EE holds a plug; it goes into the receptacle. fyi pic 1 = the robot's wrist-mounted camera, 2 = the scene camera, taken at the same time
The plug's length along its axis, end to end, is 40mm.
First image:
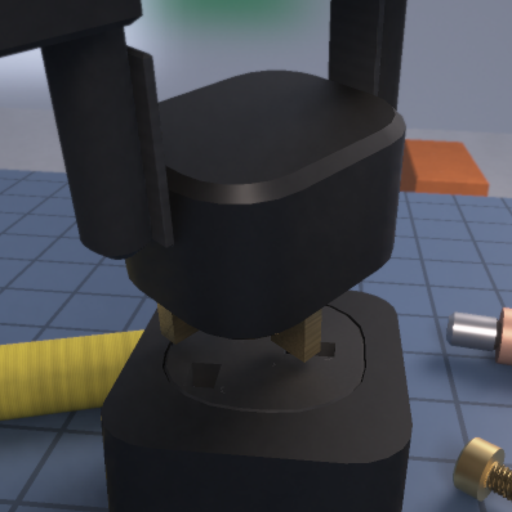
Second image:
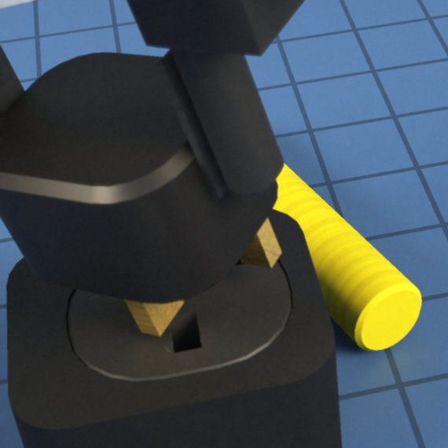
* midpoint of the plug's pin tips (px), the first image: (265, 328)
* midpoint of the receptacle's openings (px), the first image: (267, 345)
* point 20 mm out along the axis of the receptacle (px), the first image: (270, 240)
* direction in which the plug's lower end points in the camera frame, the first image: [0.00, 0.82, 0.57]
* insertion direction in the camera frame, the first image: [-0.04, 0.92, 0.39]
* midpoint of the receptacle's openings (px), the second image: (179, 302)
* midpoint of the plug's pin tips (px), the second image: (185, 288)
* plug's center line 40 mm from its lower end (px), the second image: (101, 115)
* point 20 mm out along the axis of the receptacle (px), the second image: (164, 218)
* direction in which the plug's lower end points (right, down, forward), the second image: [0.23, 0.74, 0.63]
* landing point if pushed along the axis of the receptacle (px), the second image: (187, 298)
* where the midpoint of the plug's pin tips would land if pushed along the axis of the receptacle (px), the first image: (264, 340)
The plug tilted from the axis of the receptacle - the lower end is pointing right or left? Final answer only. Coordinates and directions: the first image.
right
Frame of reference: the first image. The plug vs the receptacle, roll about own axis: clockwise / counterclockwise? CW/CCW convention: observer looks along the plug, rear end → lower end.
clockwise
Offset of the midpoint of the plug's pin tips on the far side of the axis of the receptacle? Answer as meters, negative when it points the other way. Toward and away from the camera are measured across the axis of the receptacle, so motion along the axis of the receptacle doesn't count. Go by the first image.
+0.0016
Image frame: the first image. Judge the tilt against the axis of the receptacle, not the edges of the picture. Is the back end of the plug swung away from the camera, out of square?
No
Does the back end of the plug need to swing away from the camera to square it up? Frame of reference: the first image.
Yes
